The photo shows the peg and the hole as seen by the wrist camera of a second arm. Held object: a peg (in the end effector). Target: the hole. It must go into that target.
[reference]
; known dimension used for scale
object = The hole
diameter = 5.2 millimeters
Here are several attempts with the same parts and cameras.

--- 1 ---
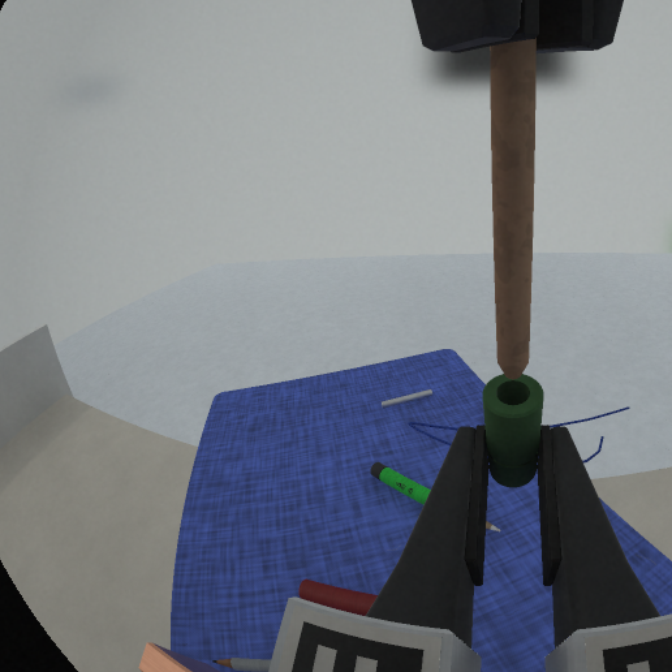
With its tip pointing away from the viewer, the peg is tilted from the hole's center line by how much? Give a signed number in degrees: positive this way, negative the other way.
0.0
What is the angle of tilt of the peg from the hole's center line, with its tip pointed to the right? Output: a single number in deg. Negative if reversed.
0.0
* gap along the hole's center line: 4 mm

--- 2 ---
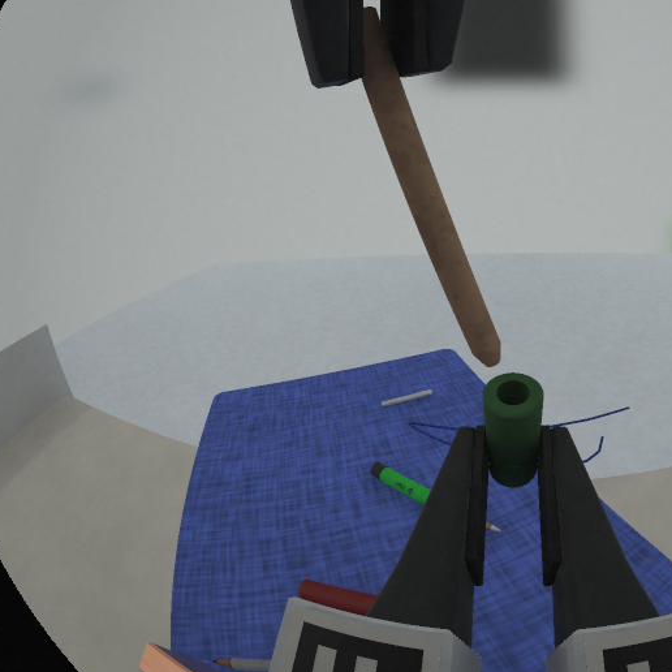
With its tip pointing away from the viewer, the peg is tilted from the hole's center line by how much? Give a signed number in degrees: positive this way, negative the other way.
-8.2
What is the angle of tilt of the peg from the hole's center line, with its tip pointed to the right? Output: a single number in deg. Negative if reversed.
17.7
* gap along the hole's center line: 5 mm

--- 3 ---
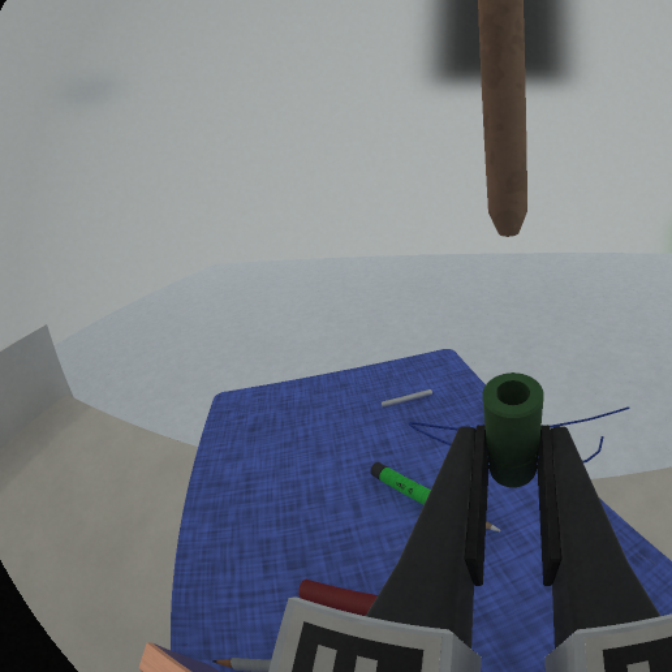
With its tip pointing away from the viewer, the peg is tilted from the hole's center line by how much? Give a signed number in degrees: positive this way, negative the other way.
1.0
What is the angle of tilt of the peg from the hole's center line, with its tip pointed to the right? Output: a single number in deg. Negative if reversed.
1.6
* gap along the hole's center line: 26 mm

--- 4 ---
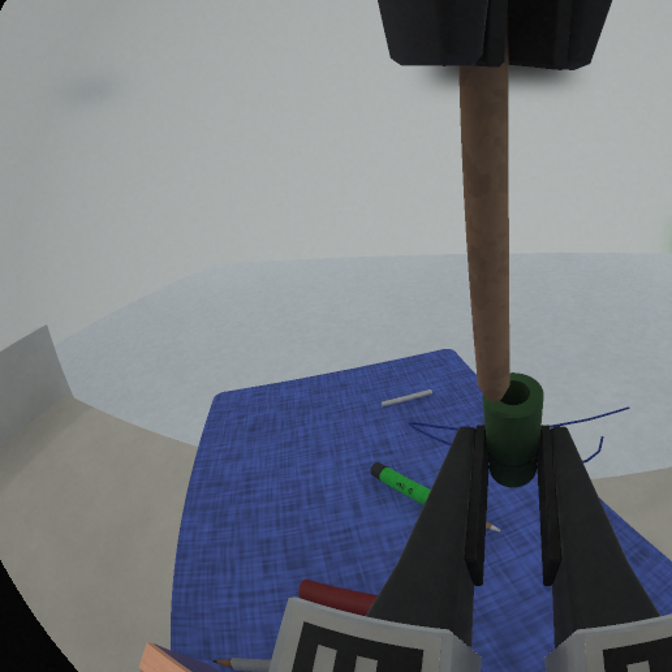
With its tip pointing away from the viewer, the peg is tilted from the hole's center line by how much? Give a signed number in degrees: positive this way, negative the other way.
0.0
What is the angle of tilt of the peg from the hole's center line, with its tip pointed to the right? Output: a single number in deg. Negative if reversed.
0.0
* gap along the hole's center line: 2 mm

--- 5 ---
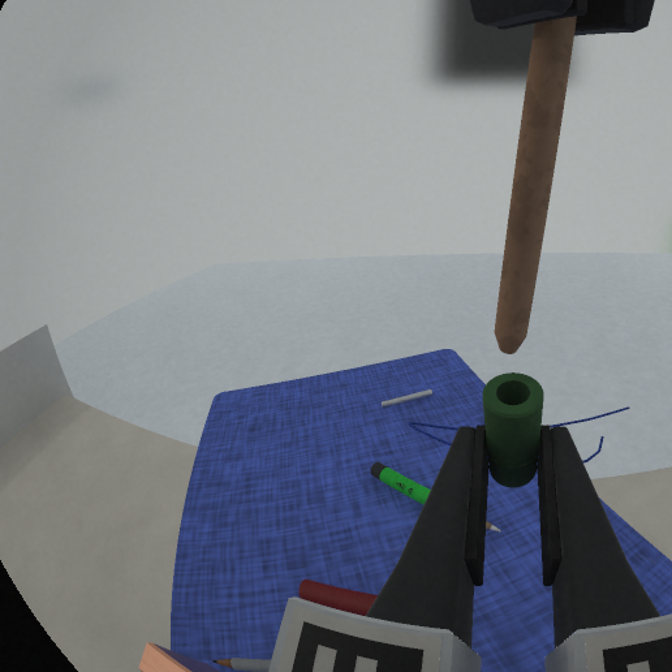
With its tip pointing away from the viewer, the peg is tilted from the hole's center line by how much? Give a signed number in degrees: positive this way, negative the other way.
-5.6
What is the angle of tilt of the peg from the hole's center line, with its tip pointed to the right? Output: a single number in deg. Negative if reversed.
-7.3
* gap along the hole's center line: 8 mm

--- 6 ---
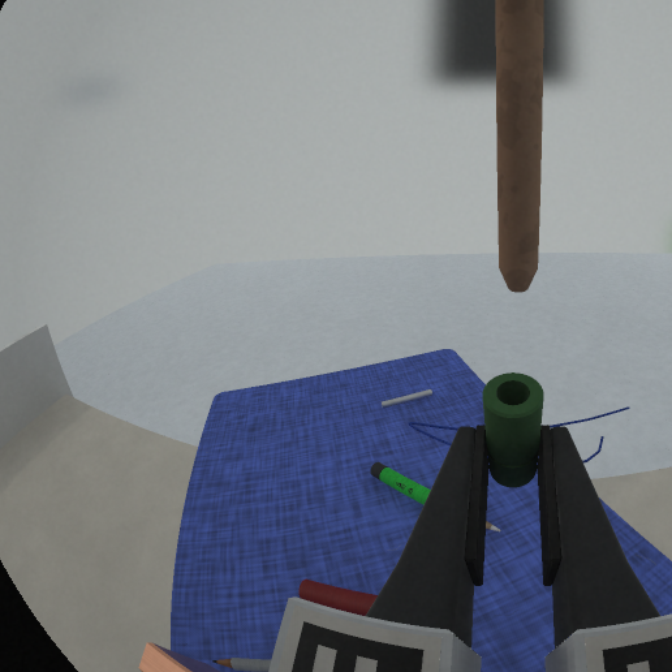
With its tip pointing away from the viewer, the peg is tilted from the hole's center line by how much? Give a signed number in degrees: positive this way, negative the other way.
0.0
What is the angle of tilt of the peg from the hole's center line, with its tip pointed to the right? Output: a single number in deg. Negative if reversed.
0.0
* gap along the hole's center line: 20 mm

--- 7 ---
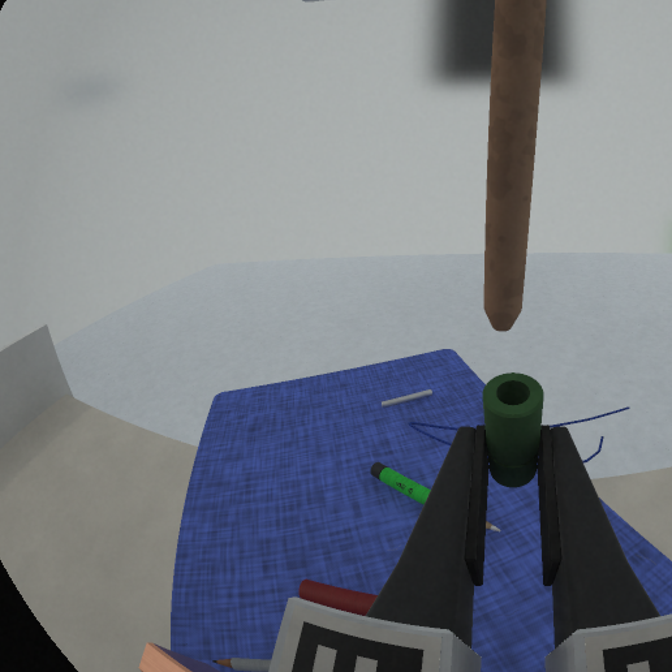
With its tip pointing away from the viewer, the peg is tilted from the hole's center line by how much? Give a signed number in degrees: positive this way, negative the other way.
1.4
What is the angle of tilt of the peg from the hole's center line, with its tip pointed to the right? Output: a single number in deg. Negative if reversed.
-3.3
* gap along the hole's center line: 15 mm

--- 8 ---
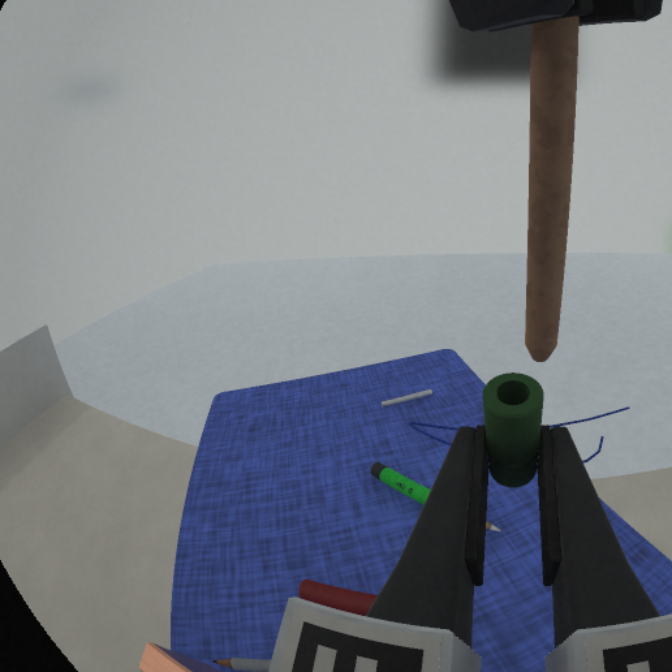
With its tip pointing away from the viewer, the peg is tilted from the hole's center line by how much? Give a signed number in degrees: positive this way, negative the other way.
3.0
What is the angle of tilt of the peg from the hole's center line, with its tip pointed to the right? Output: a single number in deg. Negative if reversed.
-0.2
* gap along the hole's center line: 7 mm
